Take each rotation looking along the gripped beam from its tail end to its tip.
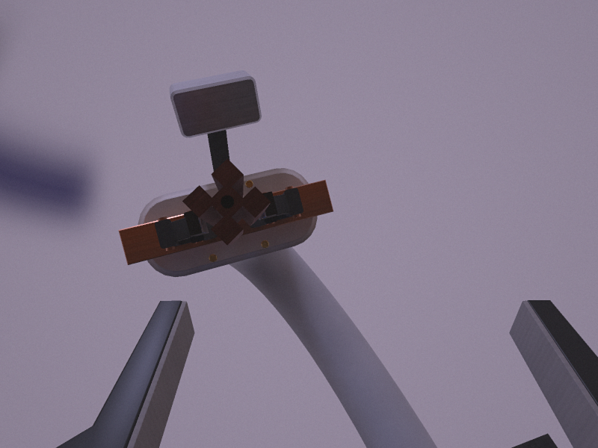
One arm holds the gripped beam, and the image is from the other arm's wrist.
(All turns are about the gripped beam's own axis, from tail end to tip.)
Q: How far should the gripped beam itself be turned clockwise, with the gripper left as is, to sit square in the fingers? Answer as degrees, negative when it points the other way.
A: -30

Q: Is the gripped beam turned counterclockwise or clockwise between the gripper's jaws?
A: clockwise
